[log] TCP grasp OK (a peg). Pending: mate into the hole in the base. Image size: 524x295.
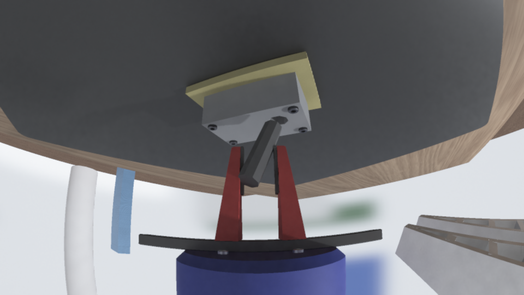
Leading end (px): (273, 126)
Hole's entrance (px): (278, 120)
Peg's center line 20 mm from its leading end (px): (262, 150)
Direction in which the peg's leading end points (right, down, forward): [0.36, -0.72, 0.59]
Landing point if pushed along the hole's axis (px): (272, 114)
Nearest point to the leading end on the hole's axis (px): (279, 132)
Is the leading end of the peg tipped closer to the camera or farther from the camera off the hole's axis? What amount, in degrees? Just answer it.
21° farther
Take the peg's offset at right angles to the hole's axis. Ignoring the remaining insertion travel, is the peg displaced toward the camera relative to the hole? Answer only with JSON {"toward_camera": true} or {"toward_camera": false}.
{"toward_camera": true}
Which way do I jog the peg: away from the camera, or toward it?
away
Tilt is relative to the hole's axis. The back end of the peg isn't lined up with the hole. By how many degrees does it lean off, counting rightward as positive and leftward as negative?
-20°
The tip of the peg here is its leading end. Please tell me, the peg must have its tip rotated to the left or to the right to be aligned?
To the left.
